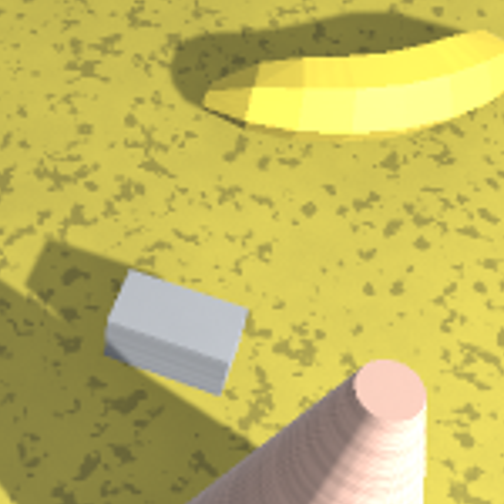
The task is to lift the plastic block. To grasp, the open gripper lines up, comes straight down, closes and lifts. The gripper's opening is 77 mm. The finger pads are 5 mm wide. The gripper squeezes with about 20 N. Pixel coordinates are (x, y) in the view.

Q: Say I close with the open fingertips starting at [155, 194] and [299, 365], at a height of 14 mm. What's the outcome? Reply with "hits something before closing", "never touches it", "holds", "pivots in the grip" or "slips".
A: never touches it
